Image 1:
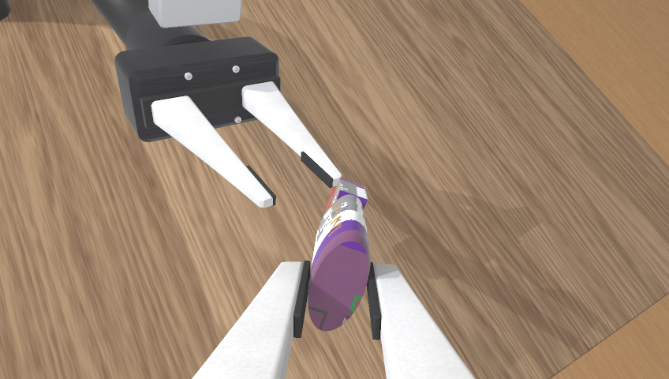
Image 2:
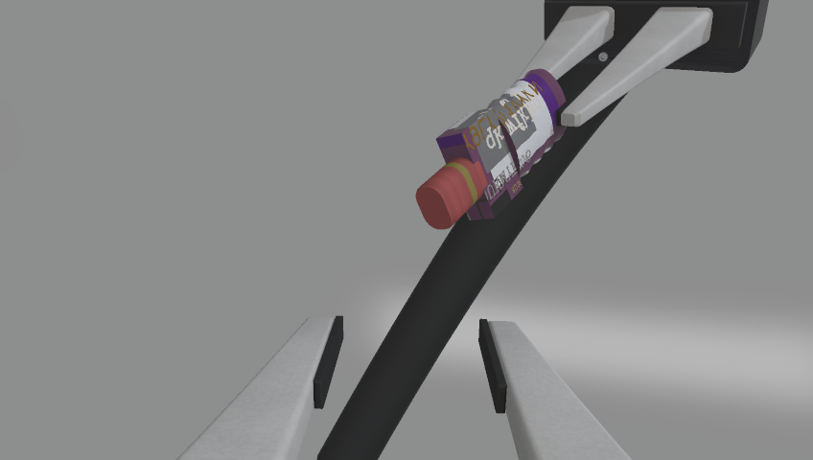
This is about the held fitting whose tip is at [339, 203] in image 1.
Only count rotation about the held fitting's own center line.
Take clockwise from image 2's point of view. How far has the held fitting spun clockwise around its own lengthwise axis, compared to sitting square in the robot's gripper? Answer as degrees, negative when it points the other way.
-19
